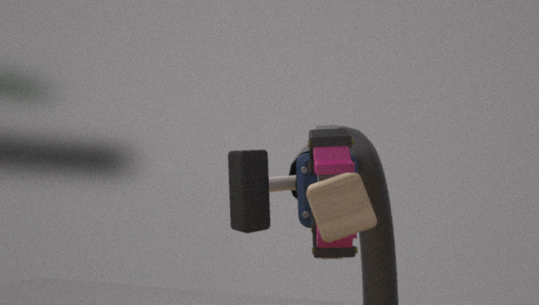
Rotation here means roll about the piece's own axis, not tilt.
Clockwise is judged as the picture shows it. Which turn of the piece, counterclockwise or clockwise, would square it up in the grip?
Clockwise

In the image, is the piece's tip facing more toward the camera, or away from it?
Toward

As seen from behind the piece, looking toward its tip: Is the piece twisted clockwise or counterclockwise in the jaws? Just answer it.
Clockwise

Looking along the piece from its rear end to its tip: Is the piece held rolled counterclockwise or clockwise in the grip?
Clockwise
